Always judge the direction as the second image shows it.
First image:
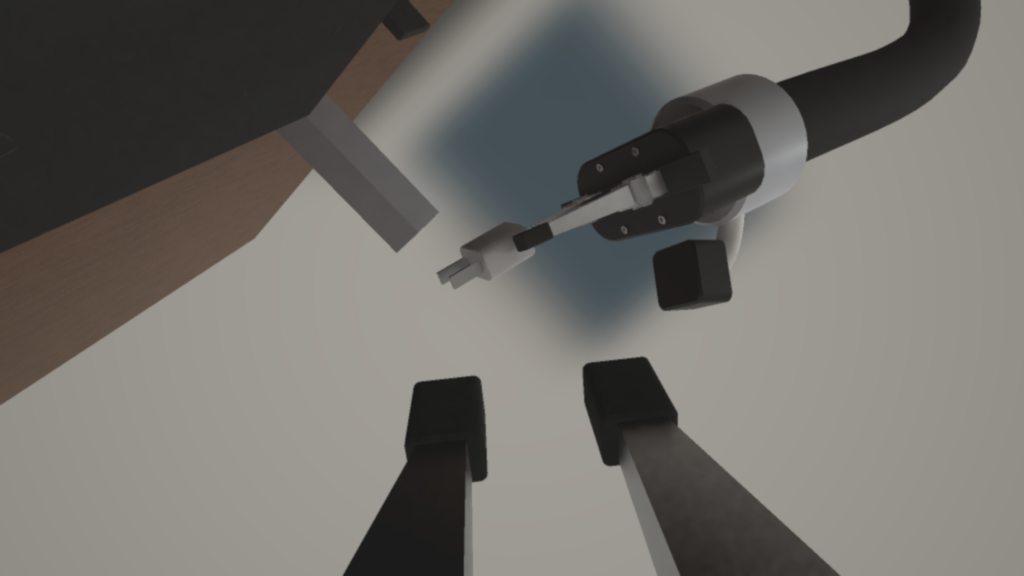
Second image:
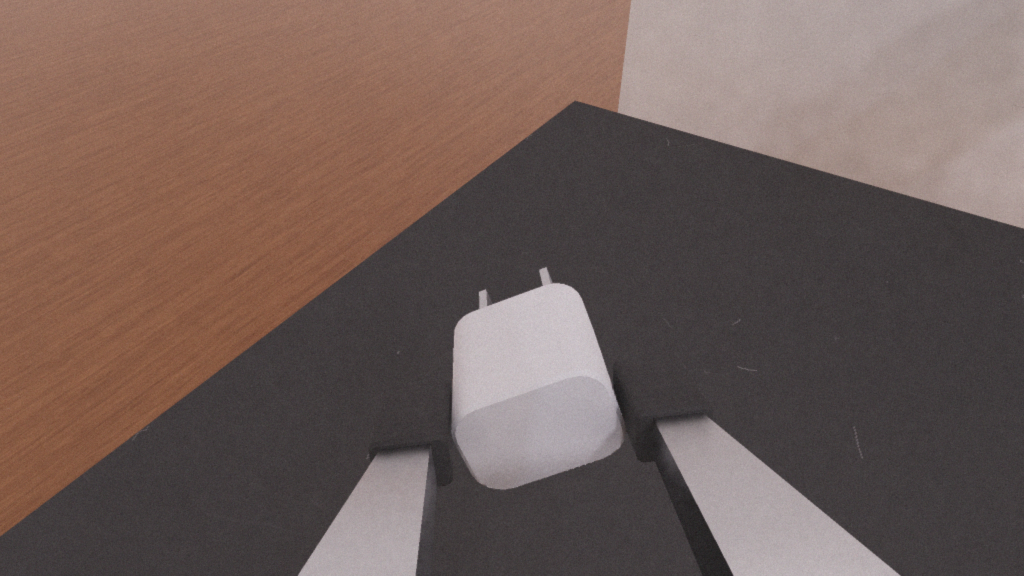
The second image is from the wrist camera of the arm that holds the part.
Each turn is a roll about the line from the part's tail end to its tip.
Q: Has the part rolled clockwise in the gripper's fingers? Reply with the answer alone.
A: no
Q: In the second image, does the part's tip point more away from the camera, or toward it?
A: away
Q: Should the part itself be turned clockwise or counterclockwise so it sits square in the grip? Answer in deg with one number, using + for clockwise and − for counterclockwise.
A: 16
